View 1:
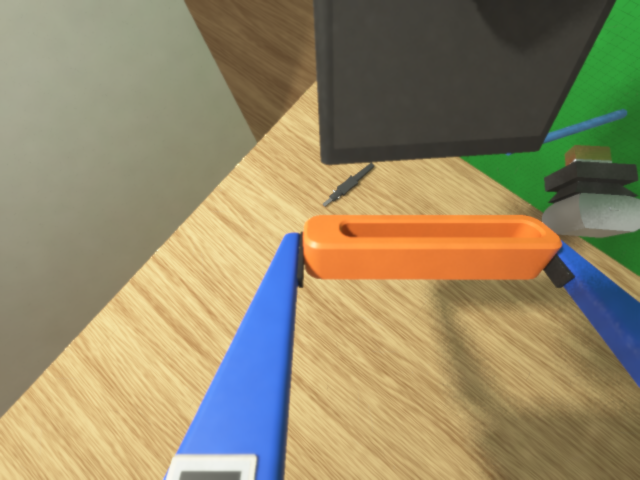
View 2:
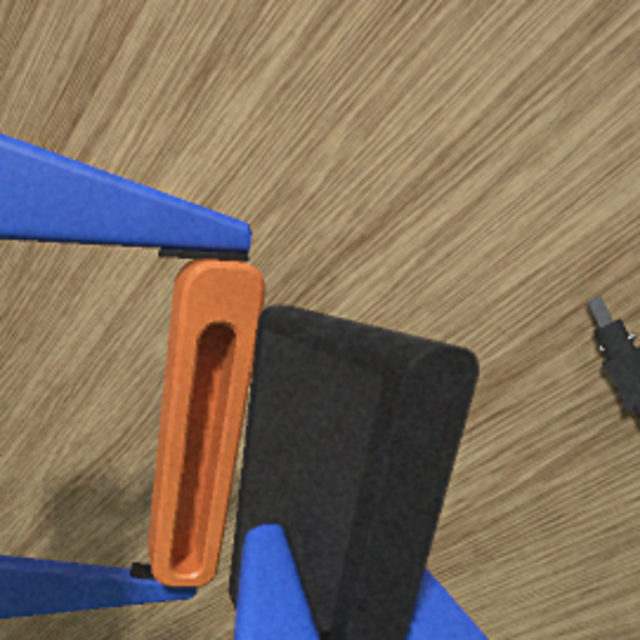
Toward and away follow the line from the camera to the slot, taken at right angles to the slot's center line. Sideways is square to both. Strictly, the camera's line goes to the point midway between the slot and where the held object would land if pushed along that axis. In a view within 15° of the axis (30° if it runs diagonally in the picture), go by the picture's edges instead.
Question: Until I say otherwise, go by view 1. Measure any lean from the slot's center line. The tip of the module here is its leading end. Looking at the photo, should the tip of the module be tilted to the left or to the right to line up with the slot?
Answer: To the left.
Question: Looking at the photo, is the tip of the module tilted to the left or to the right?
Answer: To the right.
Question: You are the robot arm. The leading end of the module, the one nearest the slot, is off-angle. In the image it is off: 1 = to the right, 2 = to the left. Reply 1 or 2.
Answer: 1
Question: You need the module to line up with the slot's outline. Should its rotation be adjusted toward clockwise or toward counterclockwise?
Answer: It should be adjusted toward clockwise.
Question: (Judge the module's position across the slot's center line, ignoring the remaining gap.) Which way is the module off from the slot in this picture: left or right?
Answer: left
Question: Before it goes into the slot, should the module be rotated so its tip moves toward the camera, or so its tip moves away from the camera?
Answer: It should be rotated so its tip moves toward the camera.
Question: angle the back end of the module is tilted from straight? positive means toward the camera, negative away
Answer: +2°
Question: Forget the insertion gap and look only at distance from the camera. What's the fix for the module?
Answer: Move it toward the camera.
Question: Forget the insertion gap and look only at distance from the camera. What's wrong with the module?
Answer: Too far from the camera.
